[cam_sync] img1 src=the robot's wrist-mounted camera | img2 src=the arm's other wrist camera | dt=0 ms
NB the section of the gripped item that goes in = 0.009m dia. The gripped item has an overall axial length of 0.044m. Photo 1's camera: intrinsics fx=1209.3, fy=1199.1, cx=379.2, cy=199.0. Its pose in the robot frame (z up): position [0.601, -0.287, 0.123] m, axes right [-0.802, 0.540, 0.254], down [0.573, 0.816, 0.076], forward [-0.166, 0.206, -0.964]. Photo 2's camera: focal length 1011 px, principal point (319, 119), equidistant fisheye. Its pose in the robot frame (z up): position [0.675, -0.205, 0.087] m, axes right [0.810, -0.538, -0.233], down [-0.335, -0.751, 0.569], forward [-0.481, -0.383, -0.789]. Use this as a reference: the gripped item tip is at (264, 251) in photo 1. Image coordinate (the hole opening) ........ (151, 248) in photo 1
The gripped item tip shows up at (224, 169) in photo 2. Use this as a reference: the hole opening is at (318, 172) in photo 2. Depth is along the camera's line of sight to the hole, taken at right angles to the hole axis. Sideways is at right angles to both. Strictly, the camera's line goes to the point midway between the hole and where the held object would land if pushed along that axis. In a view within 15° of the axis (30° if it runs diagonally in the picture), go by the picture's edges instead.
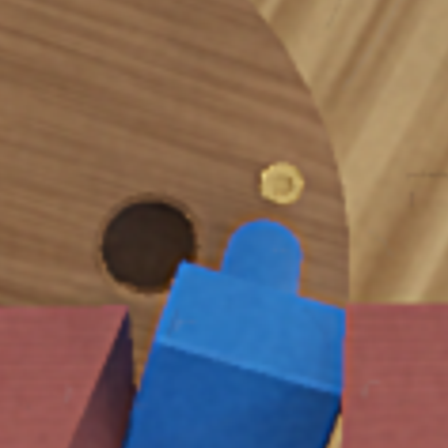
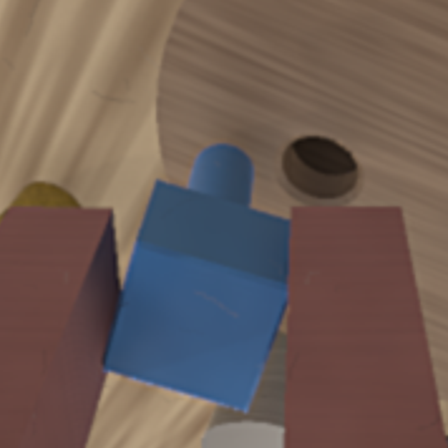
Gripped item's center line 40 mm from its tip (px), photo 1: (229, 422)
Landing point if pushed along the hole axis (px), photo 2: (230, 156)
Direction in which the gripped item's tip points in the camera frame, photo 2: [-0.01, -0.35, 0.94]
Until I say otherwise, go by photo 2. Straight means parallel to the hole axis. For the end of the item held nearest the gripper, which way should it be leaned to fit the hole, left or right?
left
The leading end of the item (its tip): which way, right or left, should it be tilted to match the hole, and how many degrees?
Right, 7°
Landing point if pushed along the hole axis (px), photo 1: (260, 248)
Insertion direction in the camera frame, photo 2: [0.23, -0.57, 0.79]
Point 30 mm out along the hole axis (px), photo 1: (173, 284)
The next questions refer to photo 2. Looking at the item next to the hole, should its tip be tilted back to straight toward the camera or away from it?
Its tip should be tilted back toward the camera.
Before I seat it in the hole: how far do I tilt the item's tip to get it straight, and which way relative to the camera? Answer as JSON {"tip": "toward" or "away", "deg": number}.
{"tip": "toward", "deg": 20}
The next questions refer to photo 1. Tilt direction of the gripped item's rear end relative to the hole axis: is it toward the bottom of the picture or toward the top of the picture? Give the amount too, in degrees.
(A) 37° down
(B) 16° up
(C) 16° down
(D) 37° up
C
